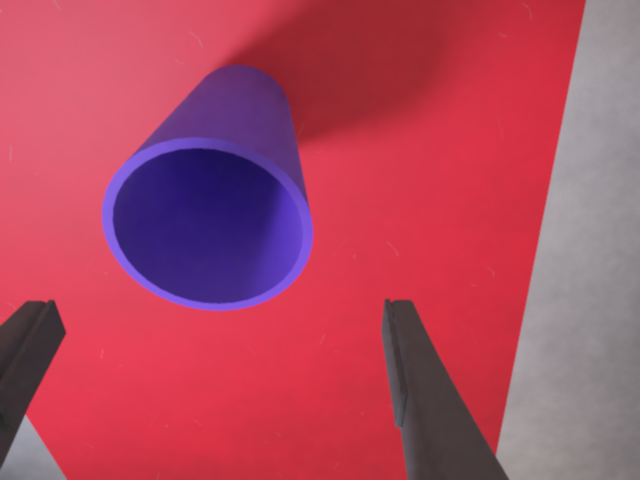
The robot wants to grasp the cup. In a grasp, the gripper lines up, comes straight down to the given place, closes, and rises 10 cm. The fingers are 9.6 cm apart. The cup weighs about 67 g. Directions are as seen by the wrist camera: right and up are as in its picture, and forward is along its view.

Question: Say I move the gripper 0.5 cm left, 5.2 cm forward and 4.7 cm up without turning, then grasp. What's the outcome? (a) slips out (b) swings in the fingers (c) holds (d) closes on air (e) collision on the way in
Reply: c

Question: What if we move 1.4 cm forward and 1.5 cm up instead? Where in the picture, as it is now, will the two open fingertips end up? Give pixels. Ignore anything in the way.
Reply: (81, 262) and (377, 262)

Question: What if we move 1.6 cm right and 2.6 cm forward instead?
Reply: (144, 305) and (420, 304)
